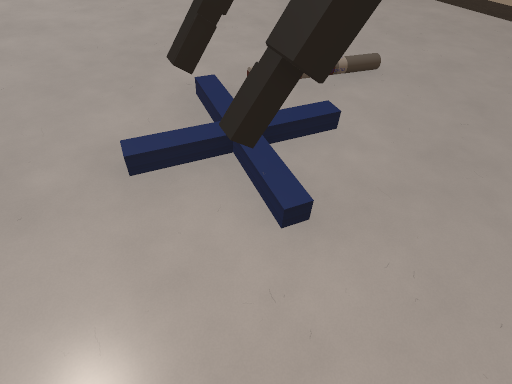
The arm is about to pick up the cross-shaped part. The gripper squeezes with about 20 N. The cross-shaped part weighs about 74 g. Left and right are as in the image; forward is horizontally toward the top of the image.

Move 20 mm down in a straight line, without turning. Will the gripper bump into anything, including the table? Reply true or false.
false
